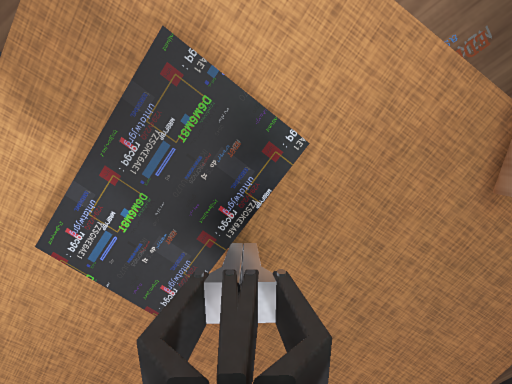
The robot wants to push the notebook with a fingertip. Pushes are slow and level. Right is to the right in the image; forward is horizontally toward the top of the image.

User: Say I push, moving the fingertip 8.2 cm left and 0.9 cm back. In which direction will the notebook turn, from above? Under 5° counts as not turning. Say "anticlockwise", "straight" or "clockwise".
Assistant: clockwise

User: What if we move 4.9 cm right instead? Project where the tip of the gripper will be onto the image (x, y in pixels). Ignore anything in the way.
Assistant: (316, 258)

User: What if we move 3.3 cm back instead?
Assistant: (244, 301)
